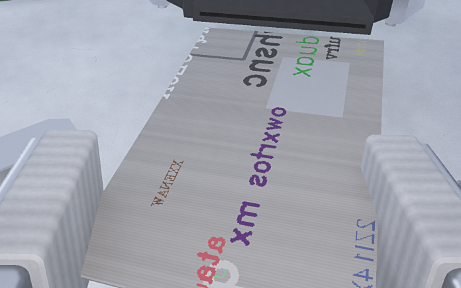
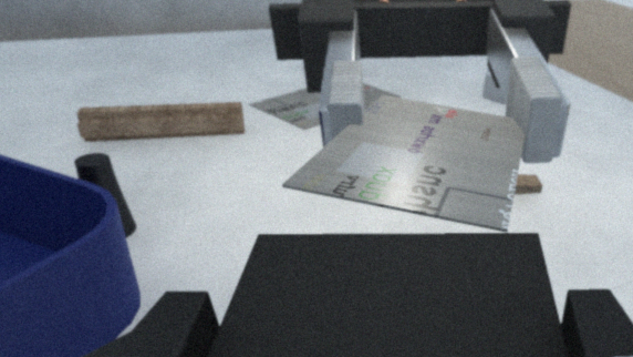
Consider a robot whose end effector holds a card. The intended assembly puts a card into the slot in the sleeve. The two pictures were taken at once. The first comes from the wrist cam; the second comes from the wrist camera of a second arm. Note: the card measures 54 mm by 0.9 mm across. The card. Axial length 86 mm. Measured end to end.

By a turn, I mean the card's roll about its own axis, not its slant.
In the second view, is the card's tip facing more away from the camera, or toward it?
toward

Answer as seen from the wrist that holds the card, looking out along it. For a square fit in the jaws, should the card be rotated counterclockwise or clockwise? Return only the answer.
clockwise

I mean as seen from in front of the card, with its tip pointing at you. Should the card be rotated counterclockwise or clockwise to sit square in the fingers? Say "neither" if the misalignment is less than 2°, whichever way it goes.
counterclockwise

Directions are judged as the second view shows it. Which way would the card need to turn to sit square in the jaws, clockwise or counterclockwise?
counterclockwise

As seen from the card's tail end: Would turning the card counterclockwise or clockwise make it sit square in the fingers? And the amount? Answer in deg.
clockwise, 7.1°
